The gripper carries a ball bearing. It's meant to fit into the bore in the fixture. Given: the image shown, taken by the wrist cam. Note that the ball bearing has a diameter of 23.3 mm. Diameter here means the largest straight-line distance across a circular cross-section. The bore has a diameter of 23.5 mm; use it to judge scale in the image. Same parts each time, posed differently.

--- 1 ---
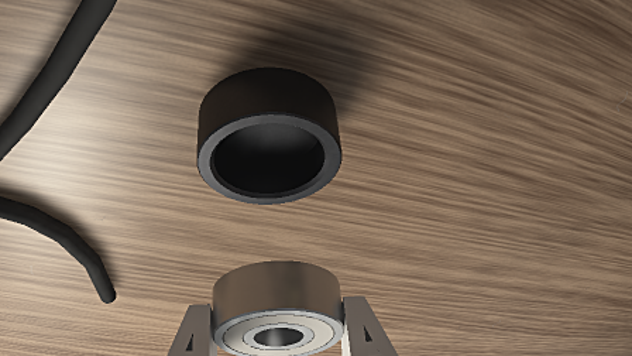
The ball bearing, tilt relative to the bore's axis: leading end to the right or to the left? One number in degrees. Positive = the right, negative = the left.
0

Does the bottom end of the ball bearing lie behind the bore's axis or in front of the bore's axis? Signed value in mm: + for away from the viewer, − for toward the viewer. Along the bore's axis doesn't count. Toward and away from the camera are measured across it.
0.0

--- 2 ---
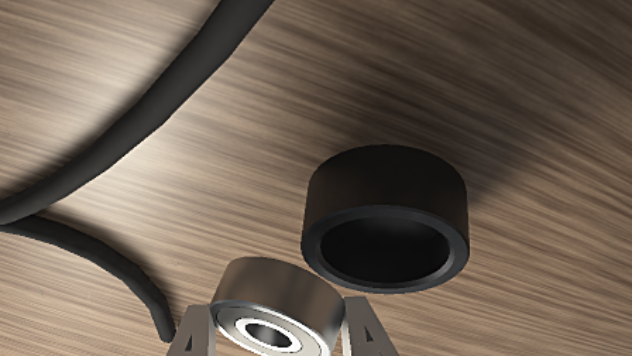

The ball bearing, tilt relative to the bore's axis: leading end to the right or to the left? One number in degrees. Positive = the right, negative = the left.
12

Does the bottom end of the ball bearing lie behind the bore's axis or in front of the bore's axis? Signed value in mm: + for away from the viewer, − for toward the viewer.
5.0

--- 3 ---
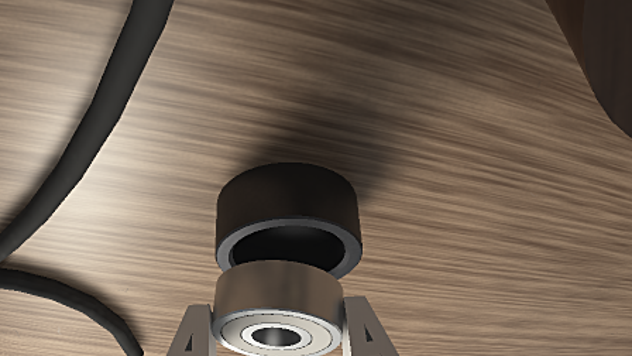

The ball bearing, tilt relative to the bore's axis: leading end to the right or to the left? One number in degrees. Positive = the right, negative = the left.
5

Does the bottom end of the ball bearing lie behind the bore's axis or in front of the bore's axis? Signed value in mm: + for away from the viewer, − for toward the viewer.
-9.7

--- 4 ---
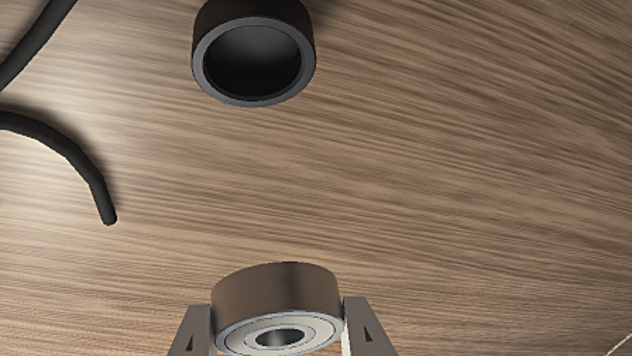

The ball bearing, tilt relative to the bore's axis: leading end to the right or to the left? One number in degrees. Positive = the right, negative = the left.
-4

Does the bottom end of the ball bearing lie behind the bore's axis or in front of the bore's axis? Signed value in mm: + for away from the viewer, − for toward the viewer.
-0.2

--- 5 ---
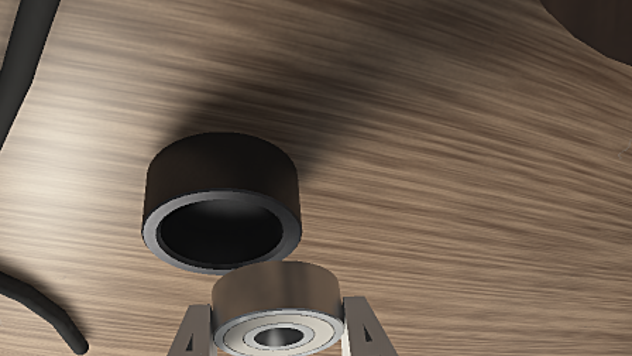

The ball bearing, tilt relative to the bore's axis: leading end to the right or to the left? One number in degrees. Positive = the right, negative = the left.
-1

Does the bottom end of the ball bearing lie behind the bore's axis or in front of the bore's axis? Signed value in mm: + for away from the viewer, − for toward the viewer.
1.3

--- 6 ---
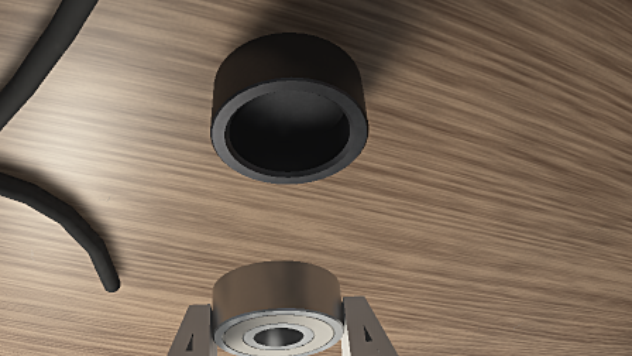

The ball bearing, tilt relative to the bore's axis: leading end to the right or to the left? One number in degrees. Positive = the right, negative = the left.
-2

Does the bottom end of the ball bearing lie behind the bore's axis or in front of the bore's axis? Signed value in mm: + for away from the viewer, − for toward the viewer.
11.2

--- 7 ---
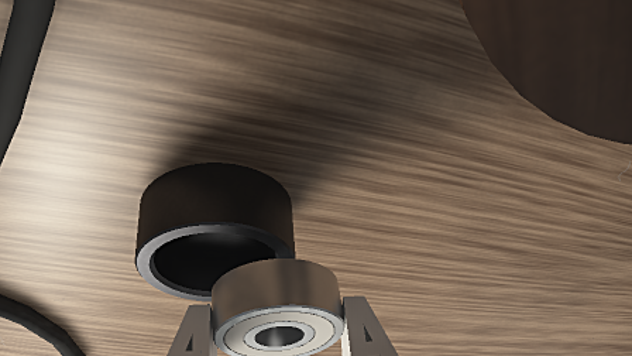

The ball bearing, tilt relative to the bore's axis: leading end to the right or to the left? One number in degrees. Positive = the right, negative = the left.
-2

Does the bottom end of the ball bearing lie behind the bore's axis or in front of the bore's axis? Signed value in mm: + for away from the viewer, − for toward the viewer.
-1.6
